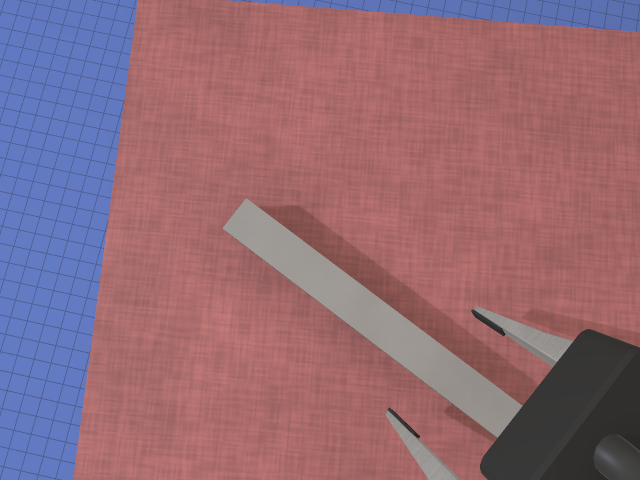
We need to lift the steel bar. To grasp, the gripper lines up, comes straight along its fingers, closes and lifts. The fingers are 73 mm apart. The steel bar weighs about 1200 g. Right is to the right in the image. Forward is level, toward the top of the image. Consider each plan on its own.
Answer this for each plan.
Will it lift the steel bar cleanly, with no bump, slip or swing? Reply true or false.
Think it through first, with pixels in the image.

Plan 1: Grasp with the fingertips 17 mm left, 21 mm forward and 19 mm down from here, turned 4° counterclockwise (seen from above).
Open fingertips: (363, 371) and (433, 277)
Their height above the table: 13 mm
Way in: clear.
The fingers overlap it by 25 mm from their tips.
Width at the pads: 23 mm
Once gripped, the pads press on it head-on.
Weight: about 1200 g
Center of mass: (394, 335)
The pads can hold that.
Answer: true

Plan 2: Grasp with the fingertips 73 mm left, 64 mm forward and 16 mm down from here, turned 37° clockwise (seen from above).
Open fingertips: (250, 265) and (364, 243)
Their height above the table: 16 mm
Way in: clear.
The fingers overlap it by 20 mm from their tips.
They meet a corner or a slope.
That's too steep for friction to hold.
Answer: false

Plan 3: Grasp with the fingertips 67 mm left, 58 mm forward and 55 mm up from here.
Open fingertips: (267, 306) and (366, 197)
Their height above the table: 86 mm
Way in: clear.
Between the pads: nothing. They close 75 mm to the side of it.
Answer: false

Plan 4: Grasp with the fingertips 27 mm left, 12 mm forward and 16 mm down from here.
Open fingertips: (342, 383) and (420, 293)
Their height above the table: 16 mm
Way in: clear.
The fingers overlap it by 21 mm from their tips.
Width at the pads: 24 mm
Once gripped, the pads press on it head-on.
Weight: about 1200 g
Center of mass: (394, 335)
The pads can hold that.
Answer: true

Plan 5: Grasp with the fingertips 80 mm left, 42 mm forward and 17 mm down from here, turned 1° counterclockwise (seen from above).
Open fingertips: (258, 334) and (334, 246)
Their height above the table: 14 mm
Way in: clear.
The fingers overlap it by 23 mm from their tips.
Width at the pads: 26 mm
Once gripped, the pads press on it about 10° from head-on.
Weight: about 1200 g
Center of mass: (394, 335)
That's more twist than the pads can resist.
Answer: false

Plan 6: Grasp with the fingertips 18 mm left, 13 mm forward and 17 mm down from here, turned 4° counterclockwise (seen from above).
Open fingertips: (360, 385) and (431, 290)
Their height above the table: 14 mm
Way in: clear.
The fingers overlap it by 23 mm from their tips.
Width at the pads: 23 mm
Once gripped, the pads press on it head-on.
Weight: about 1200 g
Center of mass: (394, 335)
The pads can hold that.
Answer: true
